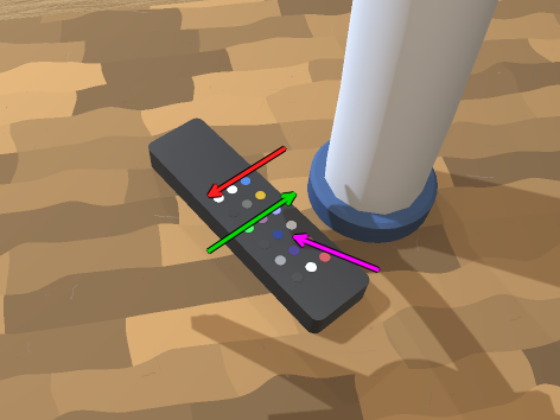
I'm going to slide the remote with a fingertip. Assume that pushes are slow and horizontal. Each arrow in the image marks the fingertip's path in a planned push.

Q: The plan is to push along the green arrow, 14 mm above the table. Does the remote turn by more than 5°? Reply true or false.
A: true
